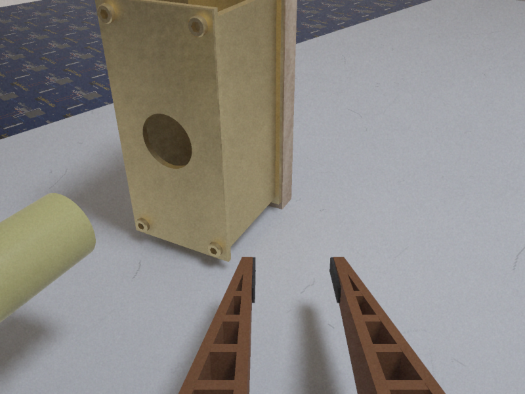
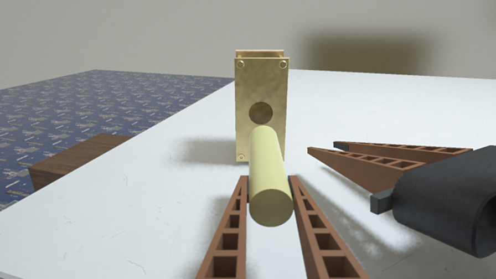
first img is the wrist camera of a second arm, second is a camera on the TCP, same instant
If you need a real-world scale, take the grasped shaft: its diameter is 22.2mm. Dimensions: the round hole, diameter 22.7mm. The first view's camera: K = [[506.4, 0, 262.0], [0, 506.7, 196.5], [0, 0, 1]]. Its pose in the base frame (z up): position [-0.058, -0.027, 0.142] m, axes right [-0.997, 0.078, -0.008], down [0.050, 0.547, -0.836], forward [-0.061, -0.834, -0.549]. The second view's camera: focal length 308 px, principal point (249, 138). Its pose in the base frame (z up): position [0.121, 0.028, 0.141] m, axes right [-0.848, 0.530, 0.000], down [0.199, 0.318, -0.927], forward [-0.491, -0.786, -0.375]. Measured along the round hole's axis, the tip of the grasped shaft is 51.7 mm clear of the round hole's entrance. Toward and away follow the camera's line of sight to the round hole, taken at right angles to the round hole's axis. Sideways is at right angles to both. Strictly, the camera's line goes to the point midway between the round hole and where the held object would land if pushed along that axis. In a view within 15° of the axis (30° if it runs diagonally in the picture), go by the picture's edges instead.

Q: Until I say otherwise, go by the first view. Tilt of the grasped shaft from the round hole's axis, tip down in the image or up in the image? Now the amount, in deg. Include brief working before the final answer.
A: Tip at (67, 224)
20 mm back along its center line: (13, 261)
If it were straight, that would be at (14, 263)
The difference has a component of 1.4 px up in the image
At about 3.67 px/mm, that's 1.4 / 3.67 = 0.4 mm
Its tail end leans asin(0.4 / 20) = 1° that way, so its tip points down in the image
Answer: Down, 1°
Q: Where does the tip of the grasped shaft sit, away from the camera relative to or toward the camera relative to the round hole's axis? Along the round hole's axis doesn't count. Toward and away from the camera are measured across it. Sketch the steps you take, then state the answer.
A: The first view: tip at (67, 224), round hole at (166, 141)
The second view: tip at (263, 138), round hole at (260, 113)
Let g be the gap along the axis, d the offset away from the first view's camera, and s the offset downward in the first view
s ≈ 3.8 mm
In the first view it looks 39.4 mm out along the axis: 0.72 g + 0.69 d - 0.01 s = 39.4
In the second view it looks -0.4 mm across the axis (right is positive): -0.85 d + 0.53 s = -0.4
Solving: g = 52.1 mm, d = 2.8 mm
Answer: Away
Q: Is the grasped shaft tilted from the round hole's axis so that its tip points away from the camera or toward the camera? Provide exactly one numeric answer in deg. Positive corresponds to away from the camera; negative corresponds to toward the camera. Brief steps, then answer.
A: Tip at (67, 224)
20 mm back along its center line: (13, 261)
If it were straight, that would be at (14, 263)
The difference has a component of 0.5 px toward the camera
At about 1.59 px/mm, that's 0.5 / 1.59 = 0.3 mm
Its tail end leans asin(0.3 / 20) = 1° that way, so its tip points away from the camera
Answer: 1
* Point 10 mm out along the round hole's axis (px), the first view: (150, 153)
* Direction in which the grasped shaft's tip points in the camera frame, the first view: [0.46, -0.47, 0.75]
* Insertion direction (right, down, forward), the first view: [0.46, -0.49, 0.74]
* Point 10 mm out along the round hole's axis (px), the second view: (261, 116)
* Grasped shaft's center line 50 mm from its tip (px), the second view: (266, 166)
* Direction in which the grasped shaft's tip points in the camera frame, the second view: [0.00, -0.35, 0.94]
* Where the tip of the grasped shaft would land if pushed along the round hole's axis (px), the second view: (260, 118)
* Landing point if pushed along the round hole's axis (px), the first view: (168, 153)
